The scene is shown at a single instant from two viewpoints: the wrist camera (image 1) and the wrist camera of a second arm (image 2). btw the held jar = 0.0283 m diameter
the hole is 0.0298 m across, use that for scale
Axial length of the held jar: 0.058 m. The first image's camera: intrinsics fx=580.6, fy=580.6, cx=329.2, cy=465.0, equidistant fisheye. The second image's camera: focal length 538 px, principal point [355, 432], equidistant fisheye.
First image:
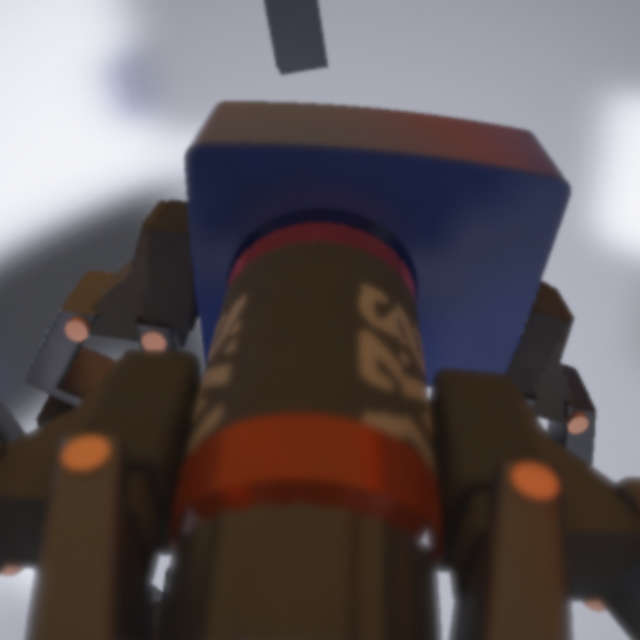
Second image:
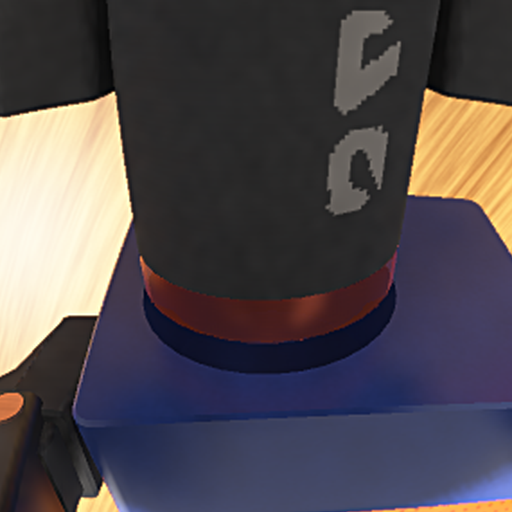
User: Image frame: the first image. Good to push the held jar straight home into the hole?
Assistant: Yes. It's lined up and straight, so slide it straight in.
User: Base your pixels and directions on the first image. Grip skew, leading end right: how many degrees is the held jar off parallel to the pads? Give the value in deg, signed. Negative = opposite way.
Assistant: 0
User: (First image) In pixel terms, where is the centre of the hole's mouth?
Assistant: [322, 291]
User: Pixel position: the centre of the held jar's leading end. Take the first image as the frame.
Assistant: [321, 296]
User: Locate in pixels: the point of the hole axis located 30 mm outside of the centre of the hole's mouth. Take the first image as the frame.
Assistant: [313, 442]
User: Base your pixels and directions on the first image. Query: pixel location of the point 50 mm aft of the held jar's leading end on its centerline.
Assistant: [301, 608]
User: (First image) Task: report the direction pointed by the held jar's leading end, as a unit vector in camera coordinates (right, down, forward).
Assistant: [0.03, -0.80, 0.60]
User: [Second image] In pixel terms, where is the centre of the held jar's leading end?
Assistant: [268, 273]
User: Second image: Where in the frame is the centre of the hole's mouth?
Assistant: [269, 283]
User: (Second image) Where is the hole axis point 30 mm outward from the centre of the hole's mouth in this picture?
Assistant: [275, 20]
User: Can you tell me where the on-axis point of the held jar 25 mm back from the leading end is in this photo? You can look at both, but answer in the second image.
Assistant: [271, 56]
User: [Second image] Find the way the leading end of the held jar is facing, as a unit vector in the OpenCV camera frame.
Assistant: [-0.09, 0.62, 0.78]
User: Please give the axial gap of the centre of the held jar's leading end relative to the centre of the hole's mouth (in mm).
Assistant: 1.4 mm
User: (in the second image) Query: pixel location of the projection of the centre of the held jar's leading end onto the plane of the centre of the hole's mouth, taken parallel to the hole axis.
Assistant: [268, 282]
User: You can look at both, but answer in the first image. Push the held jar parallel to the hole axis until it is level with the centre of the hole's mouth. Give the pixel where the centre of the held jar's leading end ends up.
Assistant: [321, 291]
